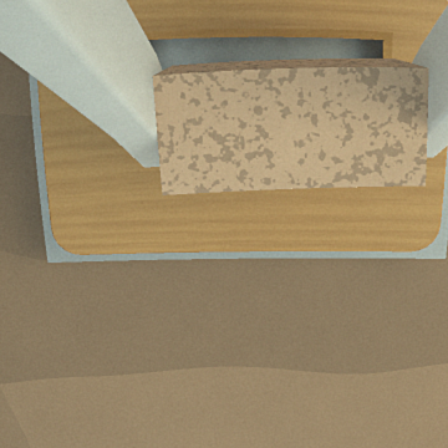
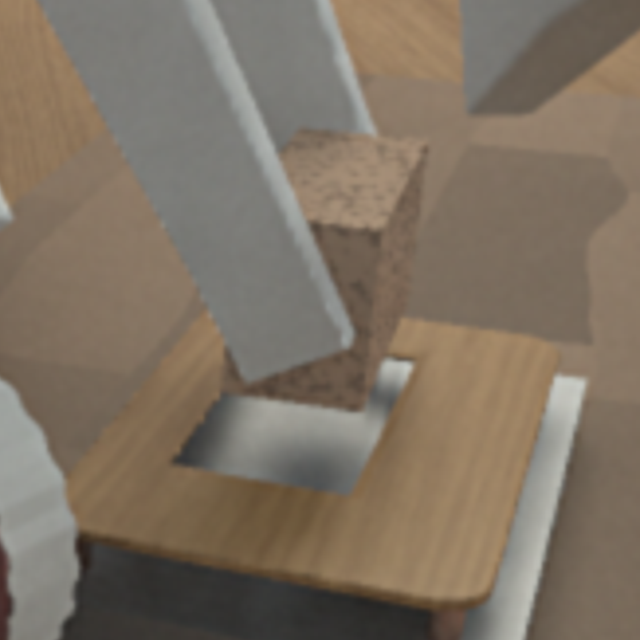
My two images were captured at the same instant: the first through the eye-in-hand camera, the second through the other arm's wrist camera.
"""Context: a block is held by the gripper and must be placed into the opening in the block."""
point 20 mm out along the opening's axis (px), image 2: [311, 291]
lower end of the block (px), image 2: [320, 344]
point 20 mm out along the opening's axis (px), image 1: [265, 108]
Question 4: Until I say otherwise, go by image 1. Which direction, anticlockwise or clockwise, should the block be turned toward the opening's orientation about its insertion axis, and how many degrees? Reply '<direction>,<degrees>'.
clockwise,2
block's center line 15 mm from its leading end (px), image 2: [328, 259]
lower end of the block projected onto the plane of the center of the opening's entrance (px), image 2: [316, 393]
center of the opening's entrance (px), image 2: [301, 403]
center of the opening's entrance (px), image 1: [263, 98]
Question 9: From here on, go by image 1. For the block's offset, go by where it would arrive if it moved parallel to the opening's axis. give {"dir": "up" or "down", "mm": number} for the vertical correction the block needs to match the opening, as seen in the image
{"dir": "up", "mm": 1.5}
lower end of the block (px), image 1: [286, 108]
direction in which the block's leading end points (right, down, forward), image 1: [-0.03, -0.45, 0.89]
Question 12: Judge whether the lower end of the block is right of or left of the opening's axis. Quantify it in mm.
4.7 mm right
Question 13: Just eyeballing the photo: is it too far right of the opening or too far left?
It's too far right.
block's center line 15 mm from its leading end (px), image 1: [289, 118]
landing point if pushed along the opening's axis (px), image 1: [284, 104]
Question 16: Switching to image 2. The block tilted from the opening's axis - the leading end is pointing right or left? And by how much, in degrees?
0 degrees
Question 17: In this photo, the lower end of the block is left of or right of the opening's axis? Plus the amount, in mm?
2.3 mm right
